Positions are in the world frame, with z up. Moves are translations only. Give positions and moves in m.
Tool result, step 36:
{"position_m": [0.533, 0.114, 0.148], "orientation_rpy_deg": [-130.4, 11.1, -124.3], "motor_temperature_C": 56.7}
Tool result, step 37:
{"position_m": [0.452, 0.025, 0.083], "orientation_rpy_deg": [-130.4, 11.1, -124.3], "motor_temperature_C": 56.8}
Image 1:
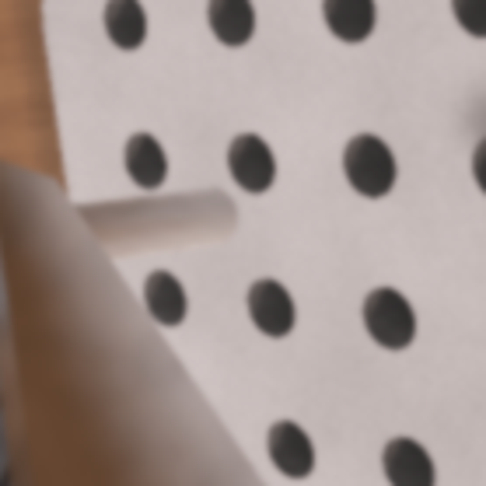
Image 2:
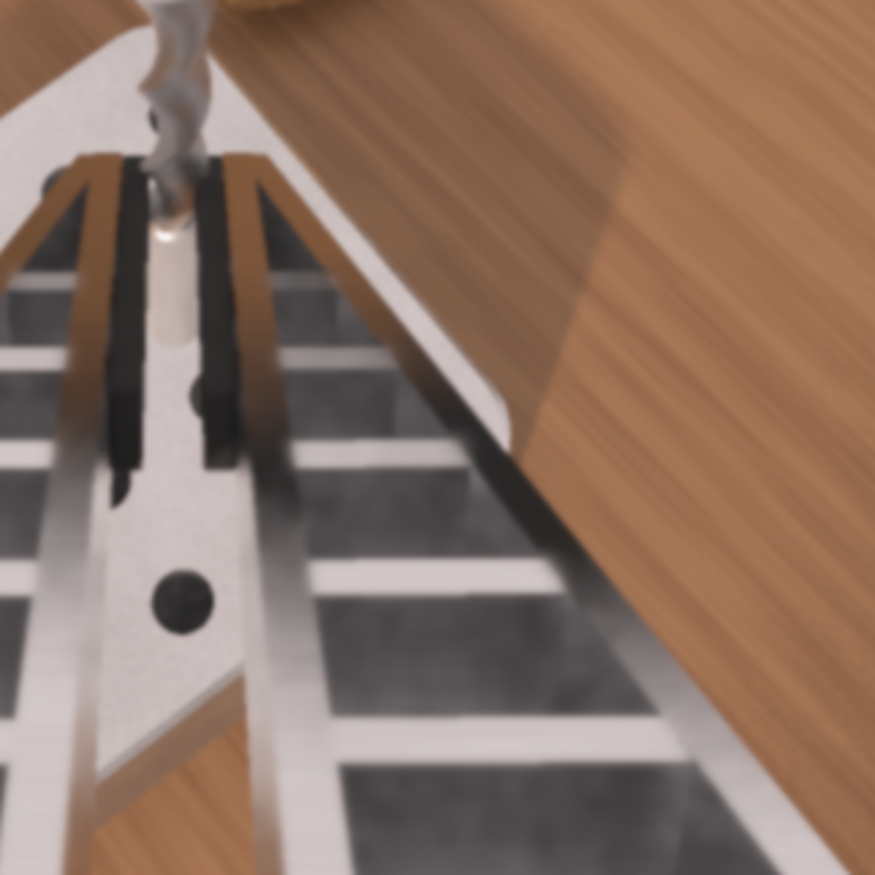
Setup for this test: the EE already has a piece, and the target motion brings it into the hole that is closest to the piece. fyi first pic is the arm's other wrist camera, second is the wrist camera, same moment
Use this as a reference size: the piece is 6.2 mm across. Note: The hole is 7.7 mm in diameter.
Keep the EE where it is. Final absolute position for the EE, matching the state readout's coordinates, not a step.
[0.452, 0.025, 0.083]

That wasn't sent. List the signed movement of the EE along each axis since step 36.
[-0.081, -0.089, -0.065]

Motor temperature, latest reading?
56.8 C
